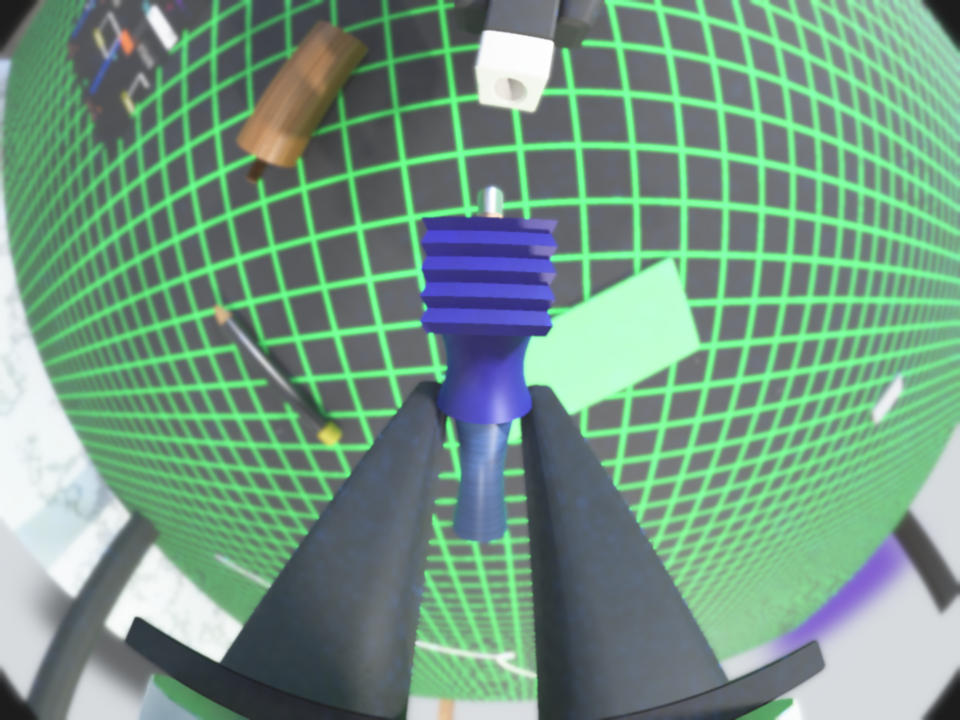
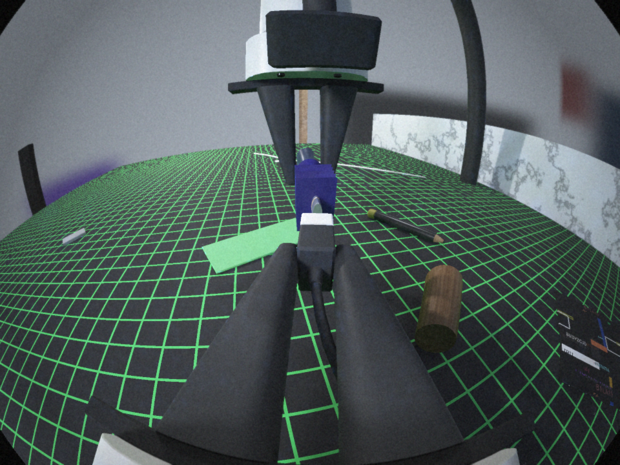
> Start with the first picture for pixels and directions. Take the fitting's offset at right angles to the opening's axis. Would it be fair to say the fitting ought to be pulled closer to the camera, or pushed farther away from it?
pulled

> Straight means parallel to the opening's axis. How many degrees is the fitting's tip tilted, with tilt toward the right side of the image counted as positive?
-8°

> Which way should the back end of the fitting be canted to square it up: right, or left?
It should be canted left.

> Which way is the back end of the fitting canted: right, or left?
It's canted right.

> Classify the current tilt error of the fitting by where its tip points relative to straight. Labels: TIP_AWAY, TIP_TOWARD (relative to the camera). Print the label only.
TIP_AWAY

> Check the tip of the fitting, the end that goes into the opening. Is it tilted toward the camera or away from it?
Away from it
